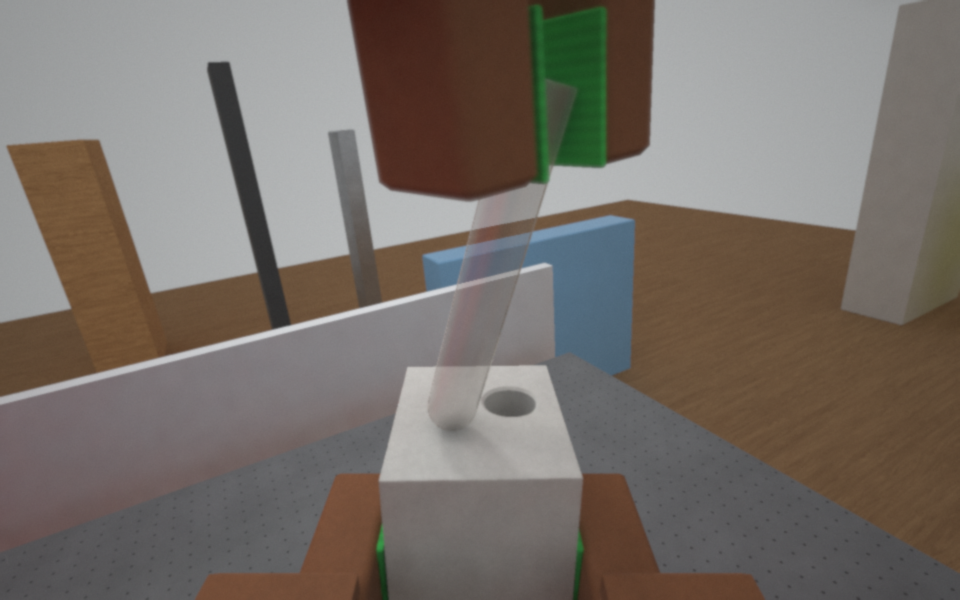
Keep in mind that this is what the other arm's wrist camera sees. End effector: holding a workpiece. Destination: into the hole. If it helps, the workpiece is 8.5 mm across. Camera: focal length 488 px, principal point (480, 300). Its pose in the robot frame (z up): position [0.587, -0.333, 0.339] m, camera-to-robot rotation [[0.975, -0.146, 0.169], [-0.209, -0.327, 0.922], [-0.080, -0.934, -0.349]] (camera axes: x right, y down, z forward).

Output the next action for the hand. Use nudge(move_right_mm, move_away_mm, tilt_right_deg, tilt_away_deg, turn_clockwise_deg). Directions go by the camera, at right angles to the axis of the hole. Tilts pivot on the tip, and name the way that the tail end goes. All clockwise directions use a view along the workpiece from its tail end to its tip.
nudge(11.5, 8.1, -14, 7, 0)

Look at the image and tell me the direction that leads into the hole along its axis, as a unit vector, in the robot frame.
[-0.08, 0.00, -1.00]

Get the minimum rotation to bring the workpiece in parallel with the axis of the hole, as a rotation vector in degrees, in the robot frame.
[-10, -12, 1]

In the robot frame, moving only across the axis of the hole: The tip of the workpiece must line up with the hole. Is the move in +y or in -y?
+y

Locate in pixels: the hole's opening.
(510, 400)

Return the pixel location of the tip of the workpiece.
(447, 423)

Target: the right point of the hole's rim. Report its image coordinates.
(535, 400)

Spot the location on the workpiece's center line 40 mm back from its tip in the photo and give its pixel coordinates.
(508, 206)

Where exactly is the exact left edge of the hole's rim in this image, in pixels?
(484, 400)

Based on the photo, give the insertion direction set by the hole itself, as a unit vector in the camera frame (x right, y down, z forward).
[0.00, 0.94, 0.34]

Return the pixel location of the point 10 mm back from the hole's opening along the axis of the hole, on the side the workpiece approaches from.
(511, 353)

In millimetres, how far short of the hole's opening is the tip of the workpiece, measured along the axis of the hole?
0.4 mm

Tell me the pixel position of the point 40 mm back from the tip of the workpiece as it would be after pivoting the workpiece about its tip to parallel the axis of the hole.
(440, 191)

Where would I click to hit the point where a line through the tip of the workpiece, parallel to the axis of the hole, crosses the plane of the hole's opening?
(447, 425)

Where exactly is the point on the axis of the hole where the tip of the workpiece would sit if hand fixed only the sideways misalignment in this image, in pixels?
(510, 399)
